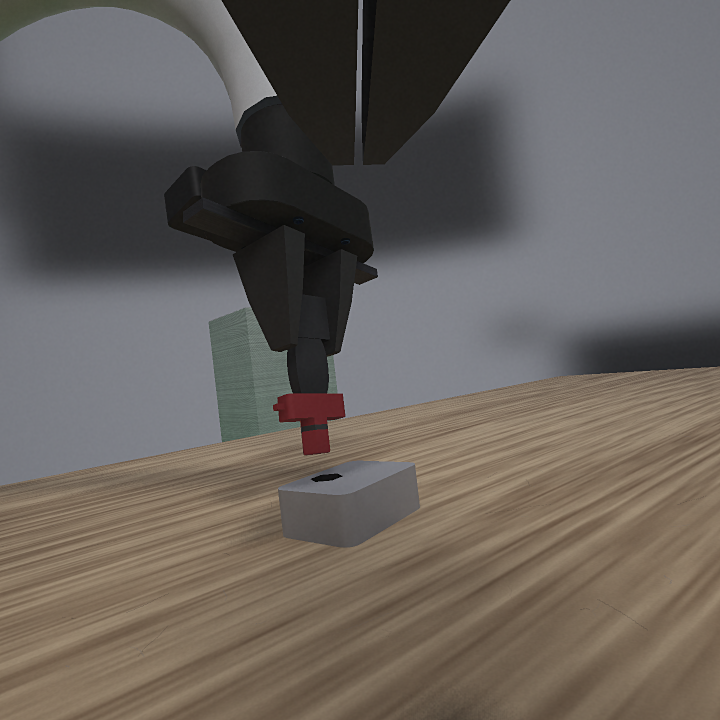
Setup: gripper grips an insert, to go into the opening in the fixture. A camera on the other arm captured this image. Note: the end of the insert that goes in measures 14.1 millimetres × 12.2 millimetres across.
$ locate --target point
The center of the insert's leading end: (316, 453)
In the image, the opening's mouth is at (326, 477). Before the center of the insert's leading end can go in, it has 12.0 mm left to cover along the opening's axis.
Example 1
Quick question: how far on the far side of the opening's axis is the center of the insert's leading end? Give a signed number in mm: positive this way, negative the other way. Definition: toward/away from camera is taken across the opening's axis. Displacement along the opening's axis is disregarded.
-2
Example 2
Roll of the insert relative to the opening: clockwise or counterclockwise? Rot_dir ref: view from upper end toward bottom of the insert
Clockwise
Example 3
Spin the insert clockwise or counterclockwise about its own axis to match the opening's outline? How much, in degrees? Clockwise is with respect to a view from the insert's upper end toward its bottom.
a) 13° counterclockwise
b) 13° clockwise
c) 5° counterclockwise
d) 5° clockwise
a
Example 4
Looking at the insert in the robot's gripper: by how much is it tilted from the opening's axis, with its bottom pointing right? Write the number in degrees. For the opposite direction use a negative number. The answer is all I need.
-1
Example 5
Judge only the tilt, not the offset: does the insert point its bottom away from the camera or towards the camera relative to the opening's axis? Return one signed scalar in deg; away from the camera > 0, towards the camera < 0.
-12
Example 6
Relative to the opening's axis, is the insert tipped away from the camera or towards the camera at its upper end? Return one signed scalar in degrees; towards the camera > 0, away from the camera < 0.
-12
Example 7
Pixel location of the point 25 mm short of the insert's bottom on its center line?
(311, 400)
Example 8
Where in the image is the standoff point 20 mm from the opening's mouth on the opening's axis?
(321, 435)
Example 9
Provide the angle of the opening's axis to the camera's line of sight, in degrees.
78
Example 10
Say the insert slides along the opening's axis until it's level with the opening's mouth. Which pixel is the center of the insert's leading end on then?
(319, 479)
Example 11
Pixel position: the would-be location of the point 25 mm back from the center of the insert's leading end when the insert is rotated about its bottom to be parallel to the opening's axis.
(310, 400)
